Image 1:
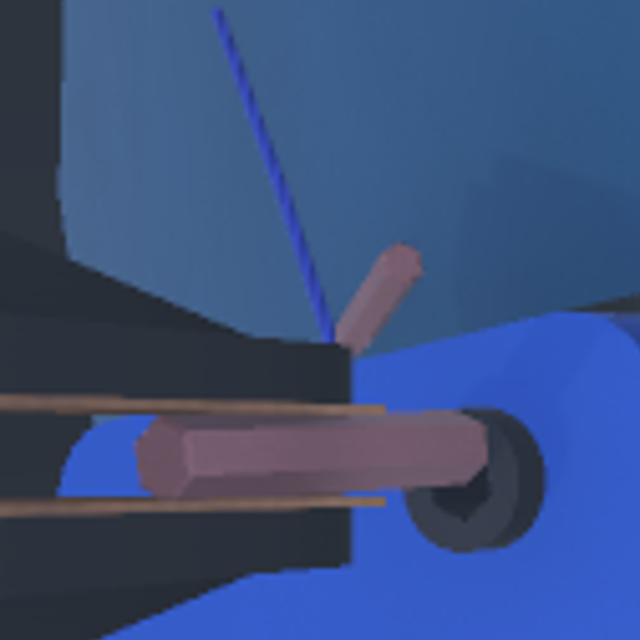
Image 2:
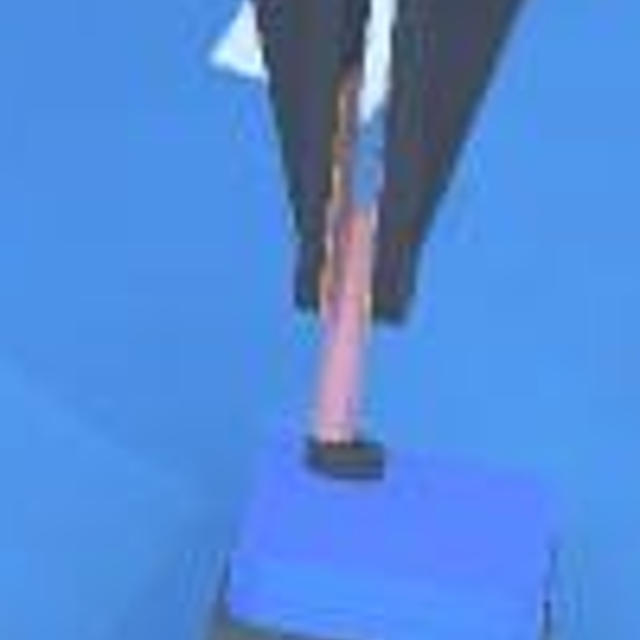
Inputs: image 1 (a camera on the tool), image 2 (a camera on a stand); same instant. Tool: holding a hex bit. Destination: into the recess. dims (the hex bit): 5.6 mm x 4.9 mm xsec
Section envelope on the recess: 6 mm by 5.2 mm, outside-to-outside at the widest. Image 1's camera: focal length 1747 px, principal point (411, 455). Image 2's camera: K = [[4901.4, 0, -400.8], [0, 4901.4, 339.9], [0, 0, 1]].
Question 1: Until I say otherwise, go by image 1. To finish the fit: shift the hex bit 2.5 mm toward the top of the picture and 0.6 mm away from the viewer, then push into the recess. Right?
No. That move goes the wrong way. Move the hex bit 2.5 mm toward the bottom of the picture and 0.6 mm away from the viewer. Then guide it straight in.

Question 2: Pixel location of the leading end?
(462, 447)

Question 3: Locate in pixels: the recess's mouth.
(458, 480)

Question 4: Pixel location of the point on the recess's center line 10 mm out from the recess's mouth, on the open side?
(378, 486)

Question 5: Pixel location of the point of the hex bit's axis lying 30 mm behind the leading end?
(186, 458)

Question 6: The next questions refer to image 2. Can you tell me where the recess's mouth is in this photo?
(347, 444)

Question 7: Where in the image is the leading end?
(330, 438)

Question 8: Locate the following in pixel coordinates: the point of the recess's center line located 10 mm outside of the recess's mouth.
(358, 373)

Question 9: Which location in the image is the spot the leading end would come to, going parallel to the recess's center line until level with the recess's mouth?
(330, 440)

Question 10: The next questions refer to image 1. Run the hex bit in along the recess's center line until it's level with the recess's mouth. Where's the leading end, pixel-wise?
(463, 447)

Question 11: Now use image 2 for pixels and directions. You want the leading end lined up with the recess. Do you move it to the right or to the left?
right

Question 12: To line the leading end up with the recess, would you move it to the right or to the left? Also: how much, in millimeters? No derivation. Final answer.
right, 2.4 mm
